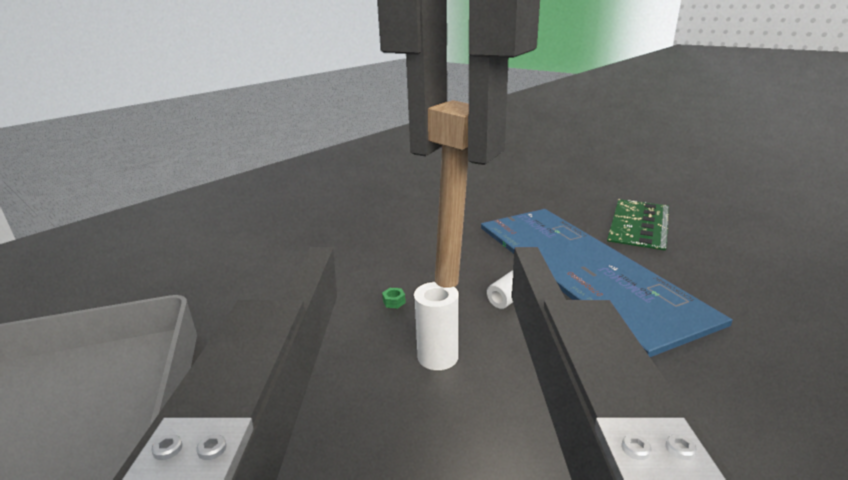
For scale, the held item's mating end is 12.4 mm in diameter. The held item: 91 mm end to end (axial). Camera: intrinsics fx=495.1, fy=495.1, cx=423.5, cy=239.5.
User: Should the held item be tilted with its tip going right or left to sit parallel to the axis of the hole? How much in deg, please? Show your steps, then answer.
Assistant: Tip at [446, 281]
50 mm back along its center line: [452, 194]
If it were straight, that would be at [445, 192]
The difference has a component of 7.1 px right
At about 2.1 px/mm, that's 7.1 / 2.1 = 3.4 mm
Its tail end leans asin(3.4 / 50) = 4° that way, so its tip points left
Final answer: 4° right
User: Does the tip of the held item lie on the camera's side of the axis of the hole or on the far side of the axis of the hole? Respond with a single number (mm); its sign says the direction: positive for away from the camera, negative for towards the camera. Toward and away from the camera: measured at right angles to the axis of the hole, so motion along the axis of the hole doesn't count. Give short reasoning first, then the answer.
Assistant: Tip at [446, 281], hole at [436, 294]
Gap along the axis ≈ 0.6 mm
Pushed straight in, it lands at [446, 282]
Its miss has a component of 11.6 px away from the camera
Scale that way ≈ 1.06 px/mm
Offset = 11.6 / 1.06 = 10.9 mm
Final answer: +10.9
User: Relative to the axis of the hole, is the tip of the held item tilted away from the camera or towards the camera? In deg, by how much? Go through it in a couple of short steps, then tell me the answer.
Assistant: If it were straight, the held item would be seen about 58° from end-on
It's seen about 56° from end-on
Its tail end leans 58 - 56 = 2° towards the camera, so its tip points away from the camera
Final answer: 2° away
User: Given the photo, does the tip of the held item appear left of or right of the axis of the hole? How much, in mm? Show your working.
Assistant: Tip at [446, 281], hole at [436, 294]
Gap along the axis ≈ 0.6 mm
Pushed straight in, it lands at [446, 282]
Its miss has a component of 10.4 px right
Scale that way ≈ 1.94 px/mm
Offset = 10.4 / 1.94 = 5.4 mm
Final answer: 5.4 mm right
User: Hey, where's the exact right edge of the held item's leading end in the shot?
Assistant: [458, 281]
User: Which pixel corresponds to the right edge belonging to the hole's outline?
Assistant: [448, 293]
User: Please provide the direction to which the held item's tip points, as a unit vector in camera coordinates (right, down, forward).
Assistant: [-0.03, 0.87, 0.50]
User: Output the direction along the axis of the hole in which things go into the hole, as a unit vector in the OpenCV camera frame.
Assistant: [0.03, 0.89, 0.46]
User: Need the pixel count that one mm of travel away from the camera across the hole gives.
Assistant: 1.1
